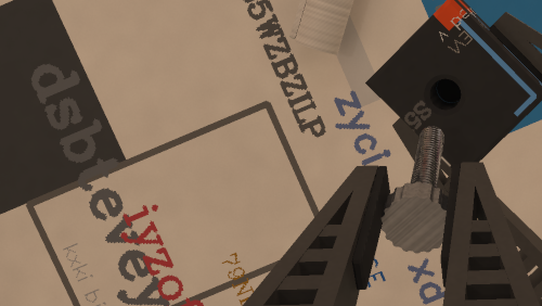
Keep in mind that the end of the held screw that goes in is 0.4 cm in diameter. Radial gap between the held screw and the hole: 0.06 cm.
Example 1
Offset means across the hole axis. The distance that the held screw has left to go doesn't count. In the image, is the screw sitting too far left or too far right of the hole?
Left
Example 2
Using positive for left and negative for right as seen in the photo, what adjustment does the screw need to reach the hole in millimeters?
-1.6 mm
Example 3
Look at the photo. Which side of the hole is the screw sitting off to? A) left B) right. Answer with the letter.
A
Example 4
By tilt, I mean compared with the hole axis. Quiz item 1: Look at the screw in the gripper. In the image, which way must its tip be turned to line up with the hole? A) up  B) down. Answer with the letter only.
B
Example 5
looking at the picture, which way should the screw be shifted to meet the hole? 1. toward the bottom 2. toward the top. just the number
2
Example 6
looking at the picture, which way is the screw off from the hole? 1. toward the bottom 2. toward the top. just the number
1
